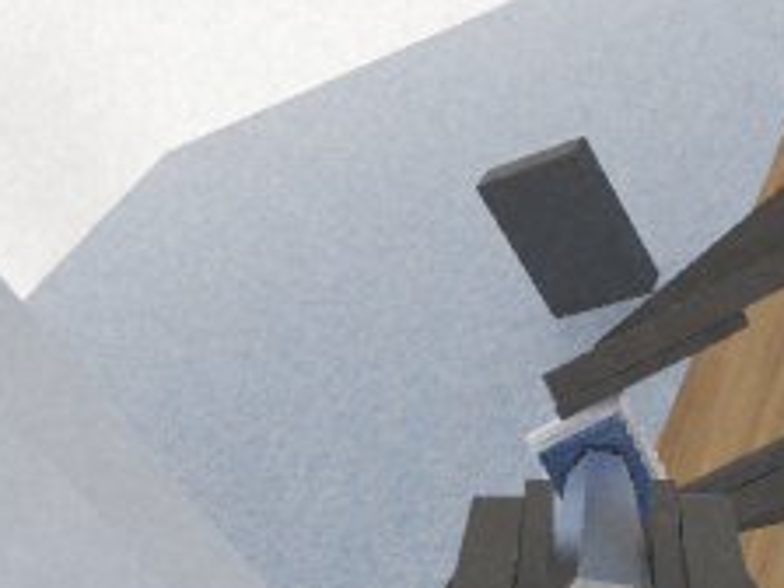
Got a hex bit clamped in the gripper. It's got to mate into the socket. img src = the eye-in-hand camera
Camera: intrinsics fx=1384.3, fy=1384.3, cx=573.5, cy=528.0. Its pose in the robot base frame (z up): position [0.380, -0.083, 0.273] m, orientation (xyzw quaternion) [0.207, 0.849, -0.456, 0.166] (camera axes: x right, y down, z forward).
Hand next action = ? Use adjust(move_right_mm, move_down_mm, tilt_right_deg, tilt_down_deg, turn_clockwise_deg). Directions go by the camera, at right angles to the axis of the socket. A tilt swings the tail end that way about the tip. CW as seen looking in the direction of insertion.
adjust(0.0, 0.0, 0, 0, -7)
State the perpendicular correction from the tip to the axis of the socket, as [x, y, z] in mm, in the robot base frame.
[0.0, 0.0, 0.0]
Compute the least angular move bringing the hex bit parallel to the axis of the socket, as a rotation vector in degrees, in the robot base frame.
[0, 0, 0]
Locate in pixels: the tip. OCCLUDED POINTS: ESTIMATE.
(600, 480)
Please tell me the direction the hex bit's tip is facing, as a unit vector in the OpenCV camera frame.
[0.02, -0.15, 0.99]
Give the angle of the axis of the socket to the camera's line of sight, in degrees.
7
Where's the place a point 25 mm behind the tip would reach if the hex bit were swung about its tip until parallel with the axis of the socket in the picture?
(600, 508)
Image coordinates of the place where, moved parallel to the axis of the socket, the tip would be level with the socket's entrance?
(600, 478)
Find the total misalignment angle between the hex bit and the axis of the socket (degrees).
0
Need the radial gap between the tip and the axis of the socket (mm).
0.0
